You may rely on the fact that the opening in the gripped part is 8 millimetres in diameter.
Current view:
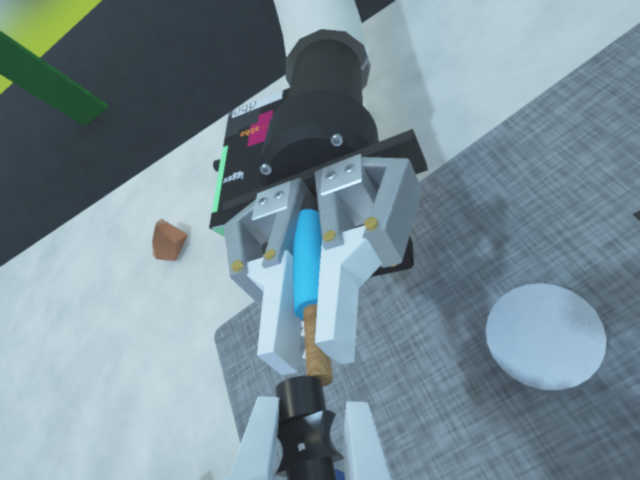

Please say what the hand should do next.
Swing the gripped part's tail end 6 degrees left and 5 degrees to the near side, pivoting on its leading end. Shift the gripped part 6.4 mm right. Then guide it straight on.
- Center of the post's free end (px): (320, 380)
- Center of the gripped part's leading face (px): (298, 385)
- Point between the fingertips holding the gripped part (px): (311, 423)
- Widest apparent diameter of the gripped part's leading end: 48 px
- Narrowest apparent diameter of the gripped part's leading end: 19 px
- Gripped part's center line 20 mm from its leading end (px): (309, 461)
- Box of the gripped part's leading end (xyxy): [274, 375, 321, 395]
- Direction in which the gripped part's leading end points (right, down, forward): [-0.17, -0.73, 0.66]
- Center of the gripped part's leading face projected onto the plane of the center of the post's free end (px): (298, 382)
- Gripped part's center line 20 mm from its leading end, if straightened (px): (300, 460)
